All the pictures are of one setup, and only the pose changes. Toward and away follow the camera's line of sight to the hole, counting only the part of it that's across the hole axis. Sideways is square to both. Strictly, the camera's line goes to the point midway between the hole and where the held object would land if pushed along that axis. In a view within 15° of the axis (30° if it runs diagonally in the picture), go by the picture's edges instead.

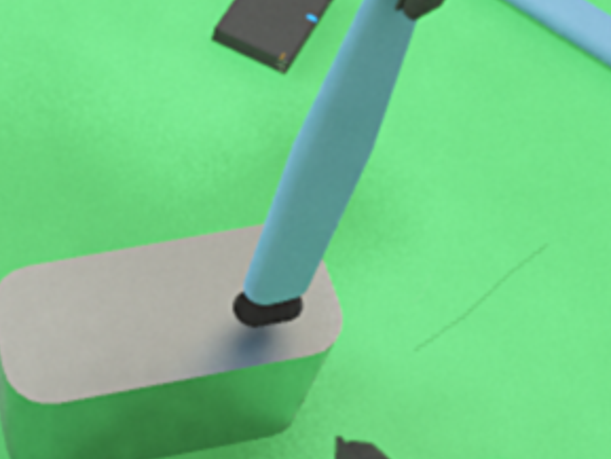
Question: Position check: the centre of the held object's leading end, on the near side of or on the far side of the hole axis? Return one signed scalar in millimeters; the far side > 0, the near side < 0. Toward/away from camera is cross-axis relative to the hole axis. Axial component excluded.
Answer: -1.7
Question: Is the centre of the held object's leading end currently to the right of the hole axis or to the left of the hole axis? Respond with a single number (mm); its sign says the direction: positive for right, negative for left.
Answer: 0.0
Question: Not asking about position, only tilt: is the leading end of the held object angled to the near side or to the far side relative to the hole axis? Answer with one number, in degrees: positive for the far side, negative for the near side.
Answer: 1
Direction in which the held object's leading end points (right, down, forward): [0.00, 0.51, 0.86]
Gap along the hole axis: 8.9 mm

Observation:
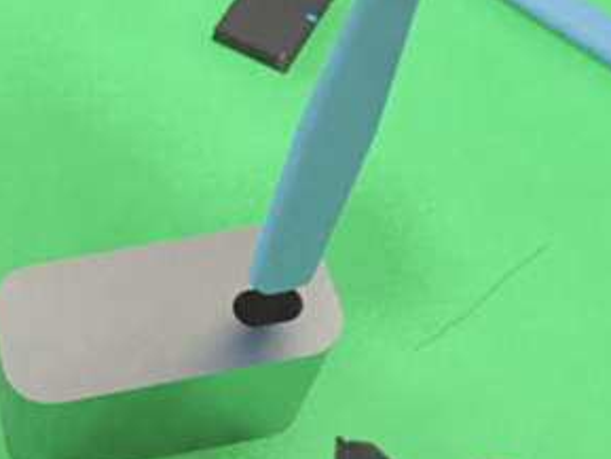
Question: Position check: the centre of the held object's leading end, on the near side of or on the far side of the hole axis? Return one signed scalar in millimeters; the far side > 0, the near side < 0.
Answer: 0.0
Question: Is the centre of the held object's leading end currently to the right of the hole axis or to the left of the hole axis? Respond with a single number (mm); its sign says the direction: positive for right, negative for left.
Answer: 0.0
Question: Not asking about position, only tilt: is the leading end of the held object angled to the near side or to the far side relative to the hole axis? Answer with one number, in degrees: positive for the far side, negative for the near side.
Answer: 0
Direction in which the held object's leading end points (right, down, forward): [0.01, 0.53, 0.85]
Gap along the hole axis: 10.4 mm

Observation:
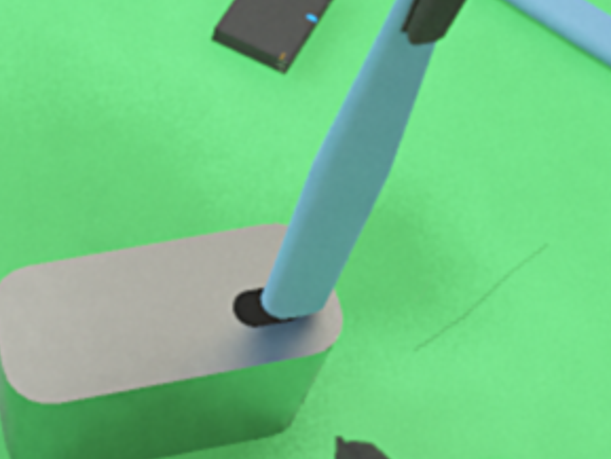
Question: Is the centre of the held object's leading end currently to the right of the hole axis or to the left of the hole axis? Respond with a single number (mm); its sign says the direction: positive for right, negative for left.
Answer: 4.3
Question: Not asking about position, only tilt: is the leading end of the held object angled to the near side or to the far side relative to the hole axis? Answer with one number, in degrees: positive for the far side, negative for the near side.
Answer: 0
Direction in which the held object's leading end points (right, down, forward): [0.01, 0.52, 0.85]
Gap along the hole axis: 0.2 mm

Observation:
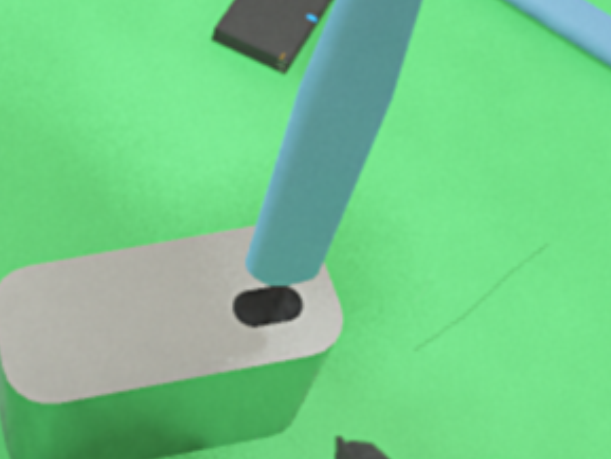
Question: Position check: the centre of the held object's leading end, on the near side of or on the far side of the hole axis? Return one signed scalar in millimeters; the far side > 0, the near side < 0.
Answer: -10.5
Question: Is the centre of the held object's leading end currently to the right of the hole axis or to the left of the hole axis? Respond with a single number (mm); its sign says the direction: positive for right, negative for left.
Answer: -0.2
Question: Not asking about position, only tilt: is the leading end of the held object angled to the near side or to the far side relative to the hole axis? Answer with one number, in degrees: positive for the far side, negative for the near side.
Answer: -1
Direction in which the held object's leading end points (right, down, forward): [0.01, 0.54, 0.84]
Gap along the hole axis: 32.3 mm

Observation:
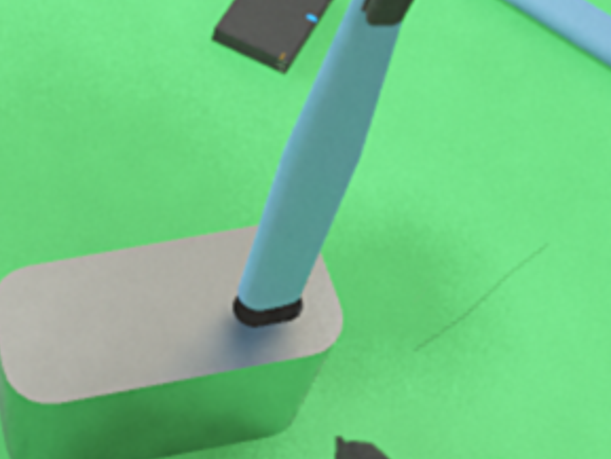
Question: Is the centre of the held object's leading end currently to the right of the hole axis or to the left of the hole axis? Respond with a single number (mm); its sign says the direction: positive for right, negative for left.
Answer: -0.7
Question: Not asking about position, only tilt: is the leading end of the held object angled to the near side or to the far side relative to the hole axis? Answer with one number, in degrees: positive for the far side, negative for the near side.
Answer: 0
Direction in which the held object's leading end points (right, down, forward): [0.01, 0.53, 0.85]
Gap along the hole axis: 2.7 mm

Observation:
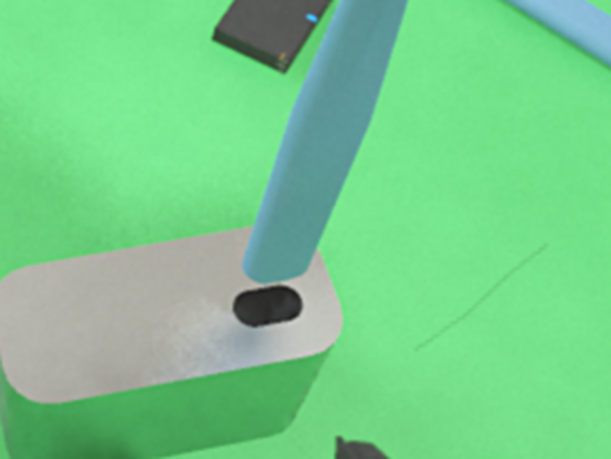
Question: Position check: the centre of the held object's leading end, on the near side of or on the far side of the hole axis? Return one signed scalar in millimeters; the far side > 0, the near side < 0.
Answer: 0.2
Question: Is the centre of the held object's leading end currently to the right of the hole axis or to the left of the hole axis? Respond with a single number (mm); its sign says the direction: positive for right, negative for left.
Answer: -1.6
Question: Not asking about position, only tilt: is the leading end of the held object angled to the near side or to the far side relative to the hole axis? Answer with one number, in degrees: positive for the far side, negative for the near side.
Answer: 0
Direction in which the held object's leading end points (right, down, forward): [0.01, 0.53, 0.85]
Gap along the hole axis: 12.9 mm

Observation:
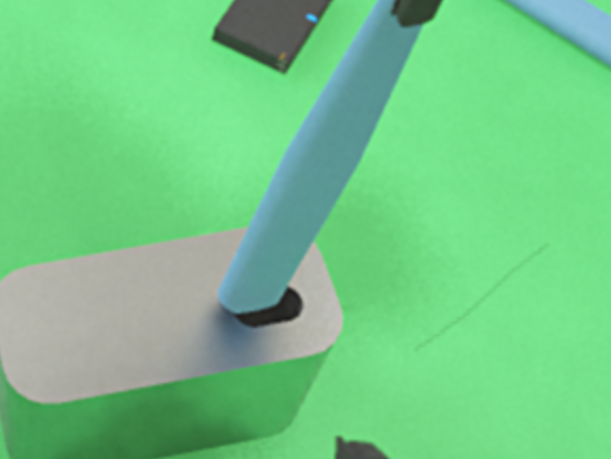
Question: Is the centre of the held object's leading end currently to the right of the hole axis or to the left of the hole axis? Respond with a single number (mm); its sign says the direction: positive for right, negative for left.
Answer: -4.7
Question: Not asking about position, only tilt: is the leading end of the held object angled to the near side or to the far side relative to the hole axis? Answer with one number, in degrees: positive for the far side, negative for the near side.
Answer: -3
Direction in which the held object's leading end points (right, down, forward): [-0.09, 0.54, 0.84]
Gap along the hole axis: 0.5 mm

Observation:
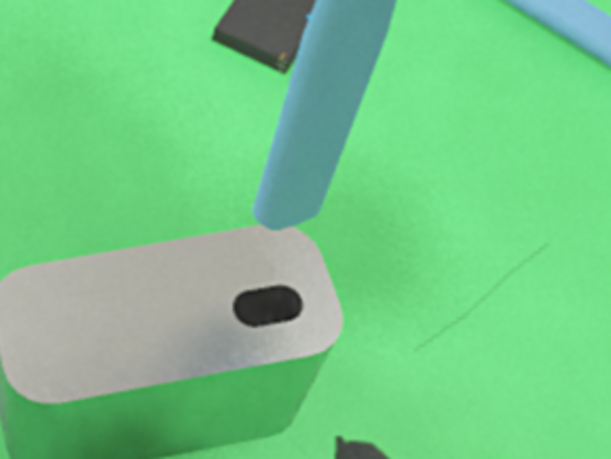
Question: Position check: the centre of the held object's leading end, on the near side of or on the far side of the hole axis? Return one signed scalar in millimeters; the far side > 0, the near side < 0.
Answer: 4.2
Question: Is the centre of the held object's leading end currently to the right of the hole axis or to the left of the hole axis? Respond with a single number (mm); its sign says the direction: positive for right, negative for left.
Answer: -3.1
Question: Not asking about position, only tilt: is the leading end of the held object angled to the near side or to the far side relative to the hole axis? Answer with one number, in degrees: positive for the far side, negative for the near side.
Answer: -1
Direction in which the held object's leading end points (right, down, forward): [0.01, 0.54, 0.84]
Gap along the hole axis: 27.2 mm
